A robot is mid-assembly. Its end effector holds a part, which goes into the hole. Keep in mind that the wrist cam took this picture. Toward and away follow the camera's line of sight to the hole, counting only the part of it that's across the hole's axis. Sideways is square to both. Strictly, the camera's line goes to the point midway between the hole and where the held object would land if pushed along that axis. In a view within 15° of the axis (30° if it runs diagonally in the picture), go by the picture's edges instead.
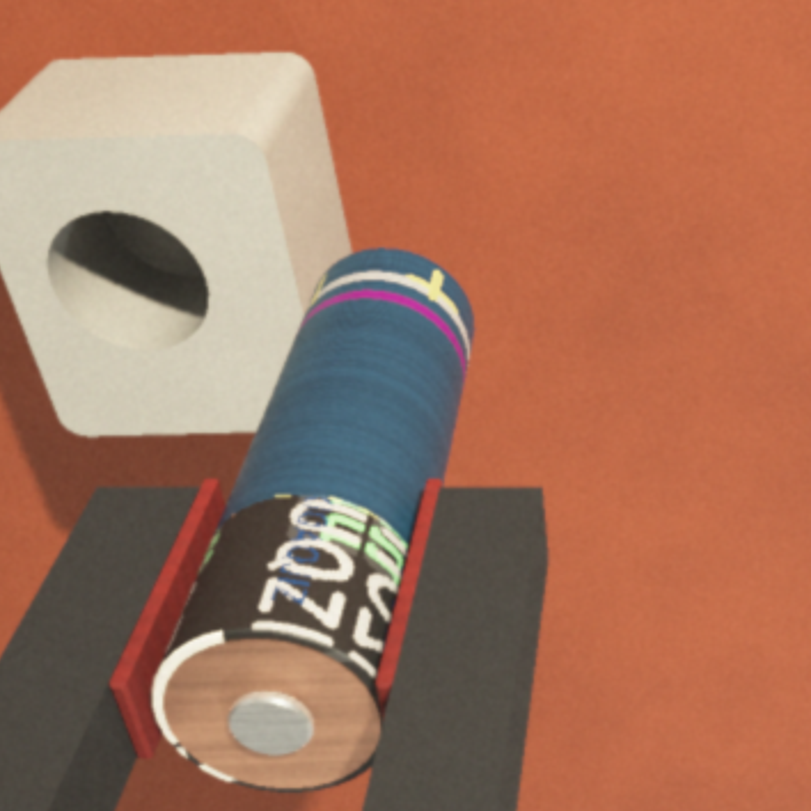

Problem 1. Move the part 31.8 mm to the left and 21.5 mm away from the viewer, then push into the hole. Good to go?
Yes. It's already straight, so go ahead.
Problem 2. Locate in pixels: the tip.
(393, 319)
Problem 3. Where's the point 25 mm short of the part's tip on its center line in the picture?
(360, 428)
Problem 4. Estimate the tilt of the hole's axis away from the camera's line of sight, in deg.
36
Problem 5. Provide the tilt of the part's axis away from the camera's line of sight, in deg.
32
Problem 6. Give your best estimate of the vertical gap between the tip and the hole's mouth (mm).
11.2
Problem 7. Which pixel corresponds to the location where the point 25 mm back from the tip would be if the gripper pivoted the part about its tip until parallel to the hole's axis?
(356, 431)
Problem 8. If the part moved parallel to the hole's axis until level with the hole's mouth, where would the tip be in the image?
(408, 277)
